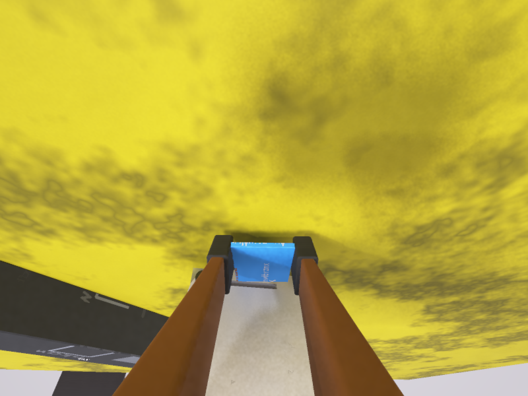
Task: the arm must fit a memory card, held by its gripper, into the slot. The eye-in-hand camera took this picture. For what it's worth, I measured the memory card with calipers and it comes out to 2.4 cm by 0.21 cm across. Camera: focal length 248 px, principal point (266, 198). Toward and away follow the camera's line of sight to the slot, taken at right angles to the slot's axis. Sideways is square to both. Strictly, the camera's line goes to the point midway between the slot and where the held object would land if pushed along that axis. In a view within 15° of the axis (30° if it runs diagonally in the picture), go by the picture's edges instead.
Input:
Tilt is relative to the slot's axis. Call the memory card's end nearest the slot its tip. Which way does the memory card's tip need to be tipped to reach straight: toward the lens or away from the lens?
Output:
Toward the lens, by 6°.
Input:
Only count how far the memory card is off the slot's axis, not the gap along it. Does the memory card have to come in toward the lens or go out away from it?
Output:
in
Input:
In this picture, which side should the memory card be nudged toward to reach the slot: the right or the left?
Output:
It should be nudged toward the left.
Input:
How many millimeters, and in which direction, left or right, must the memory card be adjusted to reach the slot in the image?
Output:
3.1 mm, left
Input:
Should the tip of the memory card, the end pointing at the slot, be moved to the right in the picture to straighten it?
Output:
No
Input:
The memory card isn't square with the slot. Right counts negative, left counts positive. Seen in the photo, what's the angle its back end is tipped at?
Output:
11°
